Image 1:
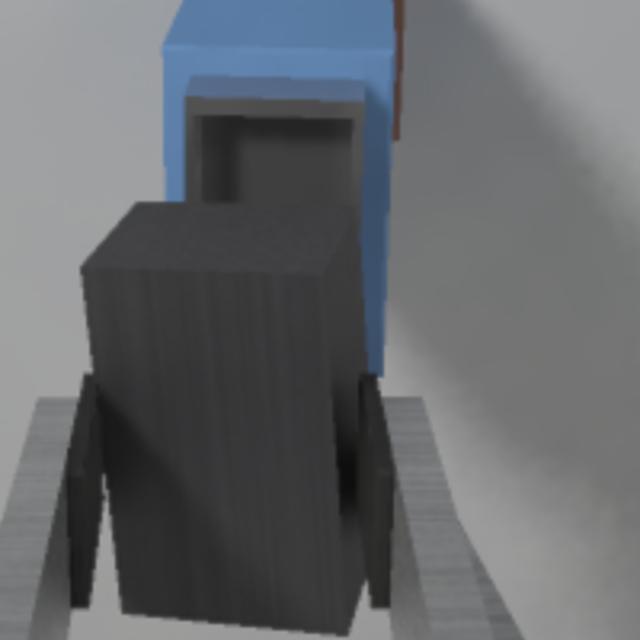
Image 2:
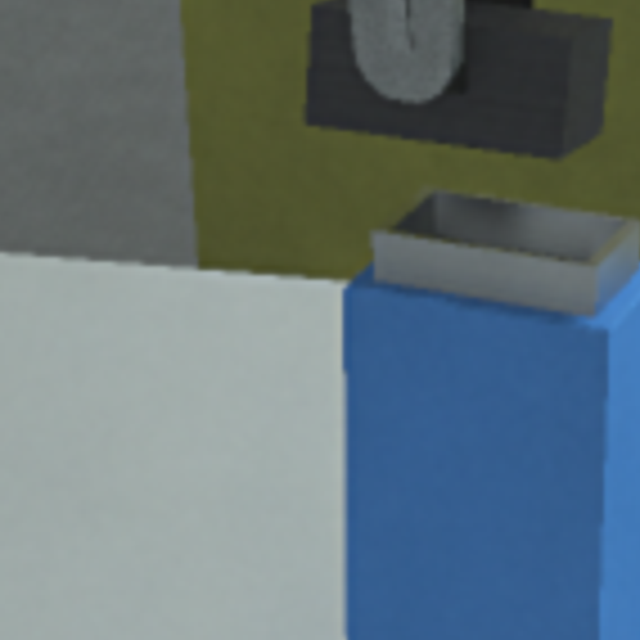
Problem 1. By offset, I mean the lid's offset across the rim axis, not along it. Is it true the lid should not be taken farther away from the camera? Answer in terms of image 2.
Yes

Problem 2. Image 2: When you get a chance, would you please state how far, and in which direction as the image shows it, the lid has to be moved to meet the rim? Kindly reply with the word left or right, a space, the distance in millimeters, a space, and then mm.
right 9 mm

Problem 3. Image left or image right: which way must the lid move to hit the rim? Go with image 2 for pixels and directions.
Image right

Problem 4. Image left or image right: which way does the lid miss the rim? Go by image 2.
Image left

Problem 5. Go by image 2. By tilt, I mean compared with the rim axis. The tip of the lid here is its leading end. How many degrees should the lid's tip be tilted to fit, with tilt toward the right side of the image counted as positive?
4°

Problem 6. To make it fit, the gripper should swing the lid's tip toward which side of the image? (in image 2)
Right

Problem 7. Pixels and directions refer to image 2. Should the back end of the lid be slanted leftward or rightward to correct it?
It should be slanted leftward.

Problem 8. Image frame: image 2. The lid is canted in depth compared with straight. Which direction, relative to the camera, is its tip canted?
Toward the camera
